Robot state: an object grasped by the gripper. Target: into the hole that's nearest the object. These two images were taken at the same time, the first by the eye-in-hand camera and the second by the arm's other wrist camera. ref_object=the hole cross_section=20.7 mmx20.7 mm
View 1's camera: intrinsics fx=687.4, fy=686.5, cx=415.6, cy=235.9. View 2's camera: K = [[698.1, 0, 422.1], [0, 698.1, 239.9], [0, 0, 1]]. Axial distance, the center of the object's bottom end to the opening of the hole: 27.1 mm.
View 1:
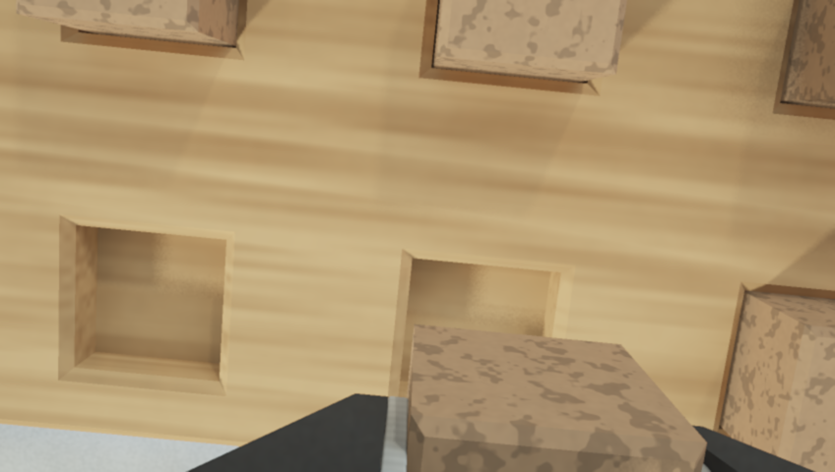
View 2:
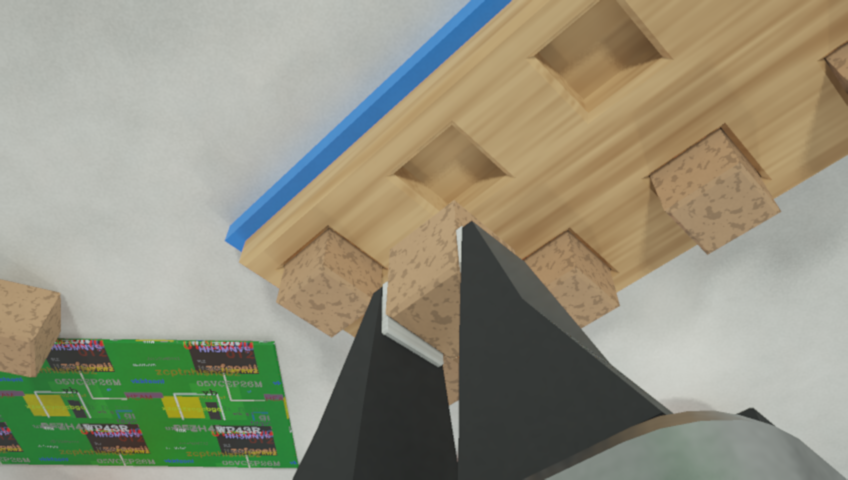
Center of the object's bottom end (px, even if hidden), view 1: [503, 426]
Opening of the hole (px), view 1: [479, 339]
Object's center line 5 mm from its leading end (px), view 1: [510, 450]
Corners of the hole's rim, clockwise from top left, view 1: [412, 260], [563, 274], [543, 416], [397, 402]
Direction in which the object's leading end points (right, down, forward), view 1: [0.01, -0.17, 0.98]
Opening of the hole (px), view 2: [450, 177]
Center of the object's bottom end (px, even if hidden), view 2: [452, 247]
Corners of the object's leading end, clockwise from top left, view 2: [396, 246], [453, 202], [508, 247], [450, 287]
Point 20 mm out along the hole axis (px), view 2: [451, 226]
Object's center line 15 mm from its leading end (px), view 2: [453, 293]
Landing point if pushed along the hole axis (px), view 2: [450, 178]
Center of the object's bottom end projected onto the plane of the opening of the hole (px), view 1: [480, 338]
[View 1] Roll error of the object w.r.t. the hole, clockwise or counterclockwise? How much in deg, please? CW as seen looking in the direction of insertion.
0°
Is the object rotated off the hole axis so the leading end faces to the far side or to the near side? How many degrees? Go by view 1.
0°
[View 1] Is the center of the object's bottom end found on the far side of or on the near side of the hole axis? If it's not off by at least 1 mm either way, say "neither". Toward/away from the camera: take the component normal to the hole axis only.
neither
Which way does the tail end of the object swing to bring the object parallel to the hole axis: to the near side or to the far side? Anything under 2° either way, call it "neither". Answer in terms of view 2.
neither
